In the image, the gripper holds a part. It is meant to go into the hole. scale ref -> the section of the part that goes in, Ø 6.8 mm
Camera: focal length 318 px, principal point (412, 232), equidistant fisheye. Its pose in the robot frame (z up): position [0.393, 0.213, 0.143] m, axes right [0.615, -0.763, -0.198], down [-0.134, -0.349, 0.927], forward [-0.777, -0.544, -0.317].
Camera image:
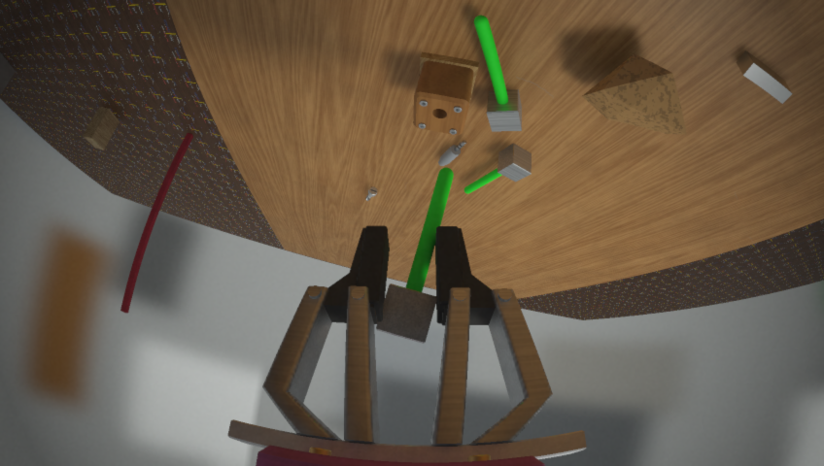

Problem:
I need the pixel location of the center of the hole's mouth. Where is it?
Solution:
(439, 113)
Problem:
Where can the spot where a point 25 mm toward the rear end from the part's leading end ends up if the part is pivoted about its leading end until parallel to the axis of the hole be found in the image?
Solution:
(438, 219)
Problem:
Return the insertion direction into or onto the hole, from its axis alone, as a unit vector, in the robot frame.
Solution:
[0.00, 0.00, -1.00]
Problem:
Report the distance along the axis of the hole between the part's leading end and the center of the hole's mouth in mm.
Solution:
36.3 mm
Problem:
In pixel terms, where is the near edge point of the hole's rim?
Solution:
(440, 108)
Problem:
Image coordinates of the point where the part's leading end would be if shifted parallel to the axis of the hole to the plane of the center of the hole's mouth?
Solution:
(457, 109)
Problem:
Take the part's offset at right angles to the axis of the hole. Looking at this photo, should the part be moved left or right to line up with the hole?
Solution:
It should be moved left.
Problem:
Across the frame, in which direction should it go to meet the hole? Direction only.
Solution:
left
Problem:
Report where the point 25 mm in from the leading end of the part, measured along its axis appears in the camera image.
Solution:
(434, 218)
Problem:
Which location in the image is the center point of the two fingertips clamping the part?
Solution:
(412, 238)
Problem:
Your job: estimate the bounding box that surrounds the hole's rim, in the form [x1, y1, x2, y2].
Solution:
[432, 108, 447, 118]
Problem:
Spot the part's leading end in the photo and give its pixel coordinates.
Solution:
(447, 168)
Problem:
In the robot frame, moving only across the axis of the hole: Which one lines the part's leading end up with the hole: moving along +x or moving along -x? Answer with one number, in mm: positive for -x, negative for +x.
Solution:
9.9
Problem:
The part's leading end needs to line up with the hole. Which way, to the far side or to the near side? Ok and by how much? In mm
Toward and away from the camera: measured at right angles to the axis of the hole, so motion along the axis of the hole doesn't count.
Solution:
5.7 mm to the far side
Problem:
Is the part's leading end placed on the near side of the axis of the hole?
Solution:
yes
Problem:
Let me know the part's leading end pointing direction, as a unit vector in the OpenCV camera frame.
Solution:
[0.27, -0.91, 0.31]
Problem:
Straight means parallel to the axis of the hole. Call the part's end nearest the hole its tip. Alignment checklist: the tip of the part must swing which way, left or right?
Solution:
left
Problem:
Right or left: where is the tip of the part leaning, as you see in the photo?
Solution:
right
